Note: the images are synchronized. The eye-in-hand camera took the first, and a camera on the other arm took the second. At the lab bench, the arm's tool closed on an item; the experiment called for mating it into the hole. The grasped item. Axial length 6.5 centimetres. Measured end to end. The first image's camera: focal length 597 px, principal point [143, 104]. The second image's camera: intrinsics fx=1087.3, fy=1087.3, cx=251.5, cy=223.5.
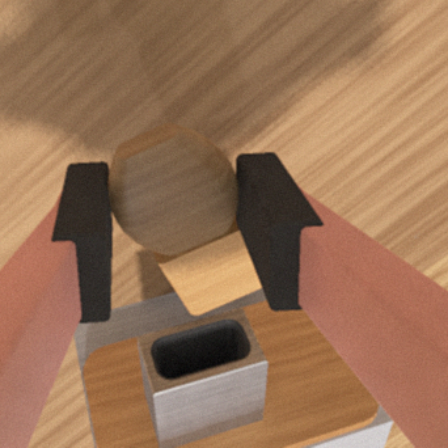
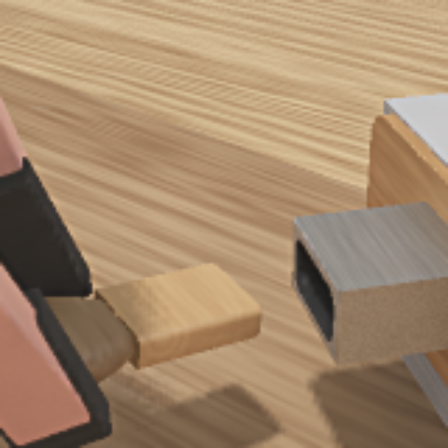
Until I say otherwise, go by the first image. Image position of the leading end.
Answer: [224, 289]

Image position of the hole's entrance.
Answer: [200, 348]

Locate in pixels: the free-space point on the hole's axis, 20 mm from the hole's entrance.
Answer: [199, 304]

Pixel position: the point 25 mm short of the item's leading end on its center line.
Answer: [200, 243]

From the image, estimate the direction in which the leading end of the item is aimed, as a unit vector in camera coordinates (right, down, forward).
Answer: [0.33, 0.66, 0.67]

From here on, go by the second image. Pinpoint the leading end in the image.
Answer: [235, 298]

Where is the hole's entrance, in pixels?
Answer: [313, 288]

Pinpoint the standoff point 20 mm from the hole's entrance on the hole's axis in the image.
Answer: [222, 301]

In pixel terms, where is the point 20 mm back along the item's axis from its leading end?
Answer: [155, 318]

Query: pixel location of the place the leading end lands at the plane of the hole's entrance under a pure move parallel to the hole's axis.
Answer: [299, 290]

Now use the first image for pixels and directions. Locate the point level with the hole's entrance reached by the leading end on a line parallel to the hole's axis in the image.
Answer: [224, 321]

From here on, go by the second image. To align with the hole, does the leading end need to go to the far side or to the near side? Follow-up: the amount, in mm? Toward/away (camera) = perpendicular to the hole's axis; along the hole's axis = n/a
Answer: Near side, 11.0 mm

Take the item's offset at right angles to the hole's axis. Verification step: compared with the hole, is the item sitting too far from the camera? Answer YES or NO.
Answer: YES

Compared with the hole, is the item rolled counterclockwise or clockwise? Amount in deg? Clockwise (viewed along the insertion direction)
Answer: Clockwise, 1.1°

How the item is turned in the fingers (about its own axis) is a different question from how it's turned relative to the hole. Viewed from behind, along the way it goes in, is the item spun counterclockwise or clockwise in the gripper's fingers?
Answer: counterclockwise

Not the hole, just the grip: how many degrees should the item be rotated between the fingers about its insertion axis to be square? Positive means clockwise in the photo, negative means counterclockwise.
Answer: 12.1°

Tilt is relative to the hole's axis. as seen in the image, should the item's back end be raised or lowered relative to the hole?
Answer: it should be raised.

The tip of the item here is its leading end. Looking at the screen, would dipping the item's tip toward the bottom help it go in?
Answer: Yes

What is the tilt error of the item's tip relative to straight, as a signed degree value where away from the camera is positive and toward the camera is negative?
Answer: +16.6°

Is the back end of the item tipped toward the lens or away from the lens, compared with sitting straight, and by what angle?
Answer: Toward the lens, 16.6°
